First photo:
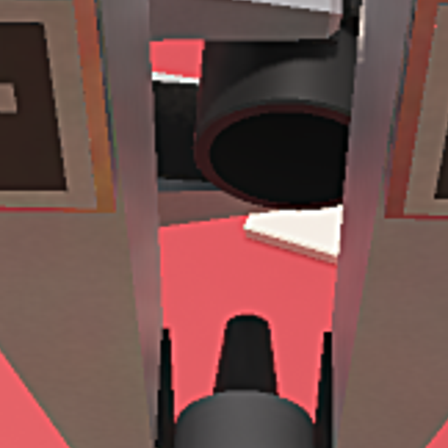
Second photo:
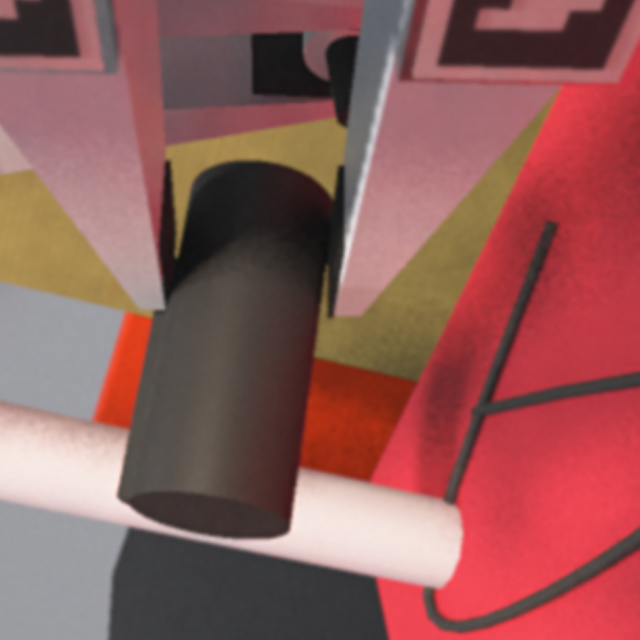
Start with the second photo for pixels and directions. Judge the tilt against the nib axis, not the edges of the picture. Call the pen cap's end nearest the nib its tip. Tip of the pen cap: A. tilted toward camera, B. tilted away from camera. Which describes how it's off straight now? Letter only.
A
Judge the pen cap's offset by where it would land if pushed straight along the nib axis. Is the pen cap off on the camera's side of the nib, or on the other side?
the other side
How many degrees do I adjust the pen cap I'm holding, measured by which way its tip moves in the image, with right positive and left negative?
-6.9°
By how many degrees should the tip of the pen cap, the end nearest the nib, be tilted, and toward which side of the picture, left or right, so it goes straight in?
6.9° to the left
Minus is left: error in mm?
-12 mm
